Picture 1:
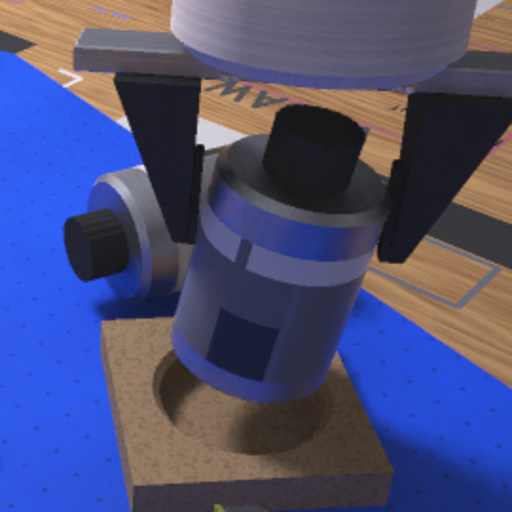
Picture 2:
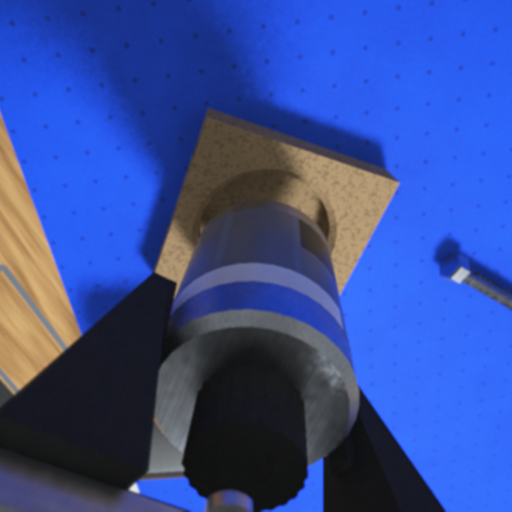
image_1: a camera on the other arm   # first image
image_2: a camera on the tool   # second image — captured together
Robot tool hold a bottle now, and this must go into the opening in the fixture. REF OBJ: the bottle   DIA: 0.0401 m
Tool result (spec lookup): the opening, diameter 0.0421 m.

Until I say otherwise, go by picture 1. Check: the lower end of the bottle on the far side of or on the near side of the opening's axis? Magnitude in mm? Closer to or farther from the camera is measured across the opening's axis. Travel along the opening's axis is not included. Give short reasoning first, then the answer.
Picture 1: leading end at [246, 354], opening at [241, 390]
Picture 2: leading end at [262, 259], opening at [265, 236]
Let g be the gap along the axis, d the offset away from picture 1's camera, and s the offset to the right in picture 1
s ≈ 0.0 mm
In picture 1 it looks 9.1 mm out along the axis: 0.75 g + 0.66 d = 9.1
In picture 2 it looks -2.1 mm across the axis (right is positive): -0.76 d - 0.65 s = -2.1
Solving: g = 9.7 mm, d = 2.8 mm
Answer: far side, 2.8 mm

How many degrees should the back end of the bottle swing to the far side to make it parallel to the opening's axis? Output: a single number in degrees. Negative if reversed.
-3

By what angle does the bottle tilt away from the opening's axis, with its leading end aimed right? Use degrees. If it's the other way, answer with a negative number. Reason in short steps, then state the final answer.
Leading end at [246, 354]
50 mm back along its center line: [299, 189]
If it were straight, that would be at [268, 188]
The difference has a component of 31.5 px right
At about 4.48 px/mm, that's 31.5 / 4.48 = 7.0 mm
Its back end leans asin(7.0 / 50) = 8° that way, so its leading end points left
Answer: -8
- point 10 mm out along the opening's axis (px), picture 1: [245, 360]
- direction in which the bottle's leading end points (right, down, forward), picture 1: [-0.12, 0.83, 0.55]
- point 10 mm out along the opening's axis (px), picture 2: [268, 253]
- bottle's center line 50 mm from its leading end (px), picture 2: [251, 388]
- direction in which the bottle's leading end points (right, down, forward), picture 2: [0.07, -0.35, 0.93]
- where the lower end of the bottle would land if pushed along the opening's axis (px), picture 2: [259, 243]
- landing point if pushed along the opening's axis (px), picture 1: [242, 383]
